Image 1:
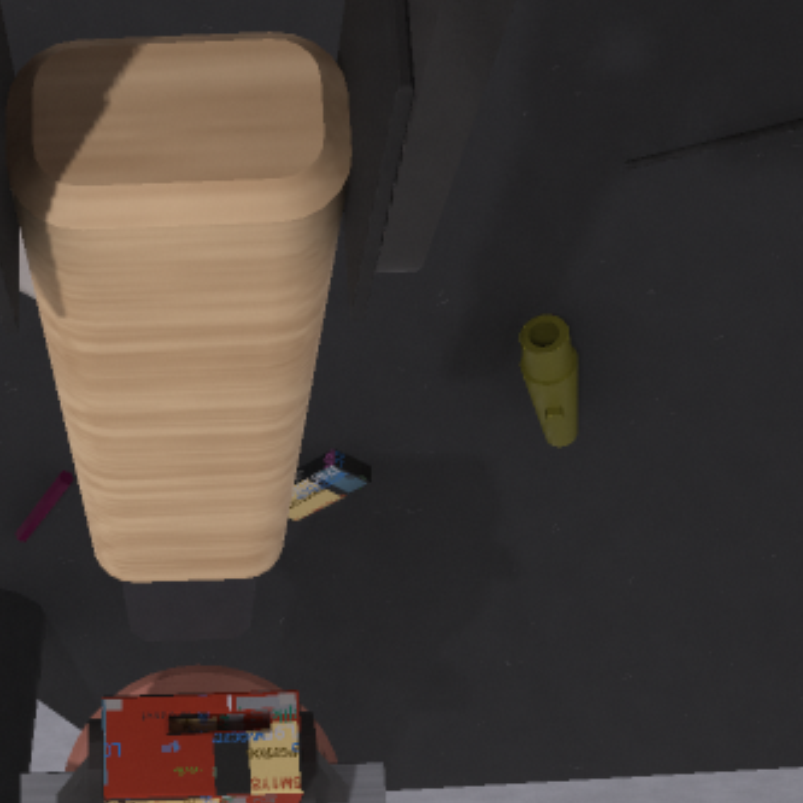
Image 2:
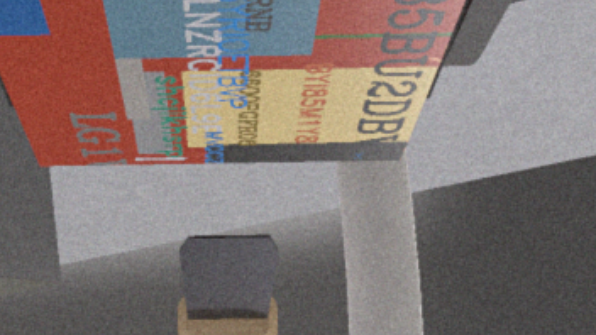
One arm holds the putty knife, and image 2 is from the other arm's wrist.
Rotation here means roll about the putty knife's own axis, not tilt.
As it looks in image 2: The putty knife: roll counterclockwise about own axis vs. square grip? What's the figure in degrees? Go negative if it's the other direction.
0
